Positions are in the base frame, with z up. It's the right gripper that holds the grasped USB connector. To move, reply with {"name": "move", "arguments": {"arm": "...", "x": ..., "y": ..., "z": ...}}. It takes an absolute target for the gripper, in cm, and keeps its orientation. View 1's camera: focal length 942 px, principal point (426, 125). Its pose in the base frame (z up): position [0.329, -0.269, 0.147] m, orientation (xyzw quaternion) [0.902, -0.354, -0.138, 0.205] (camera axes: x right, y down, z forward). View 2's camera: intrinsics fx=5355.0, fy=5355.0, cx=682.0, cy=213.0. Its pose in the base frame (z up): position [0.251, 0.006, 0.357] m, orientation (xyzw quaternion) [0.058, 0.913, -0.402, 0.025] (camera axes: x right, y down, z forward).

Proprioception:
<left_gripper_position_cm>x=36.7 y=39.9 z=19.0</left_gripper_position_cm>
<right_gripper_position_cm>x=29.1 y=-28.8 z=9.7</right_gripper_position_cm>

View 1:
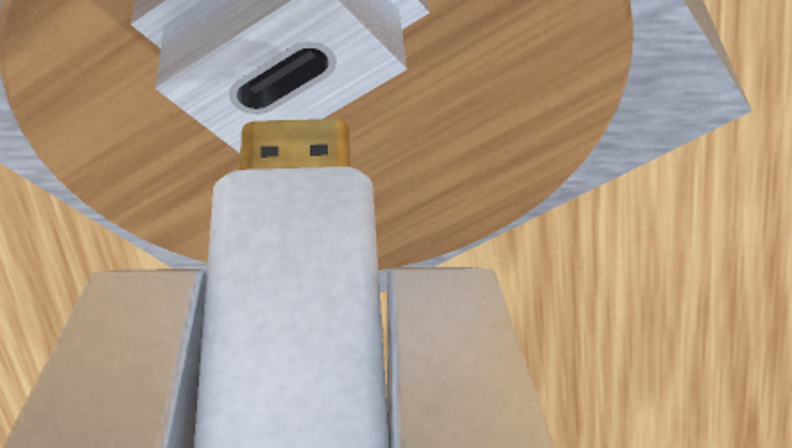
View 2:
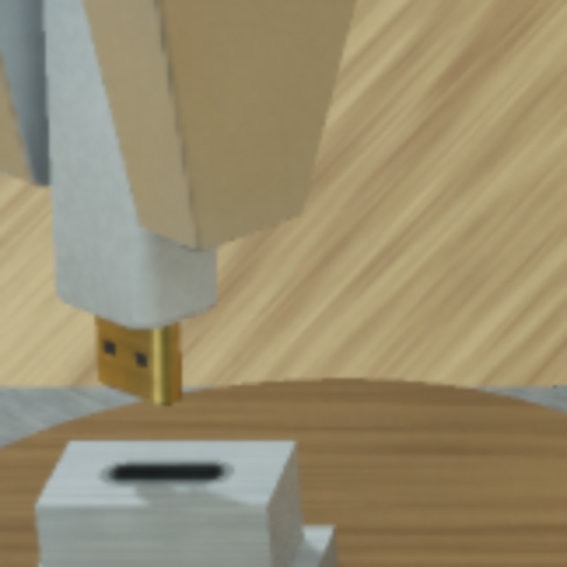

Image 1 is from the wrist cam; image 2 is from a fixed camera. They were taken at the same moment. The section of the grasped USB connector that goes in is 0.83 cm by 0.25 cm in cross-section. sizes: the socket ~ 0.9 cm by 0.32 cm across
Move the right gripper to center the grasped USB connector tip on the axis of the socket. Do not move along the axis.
{"name": "move", "arguments": {"arm": "right", "x": 29.0, "y": -28.8, "z": 9.7}}
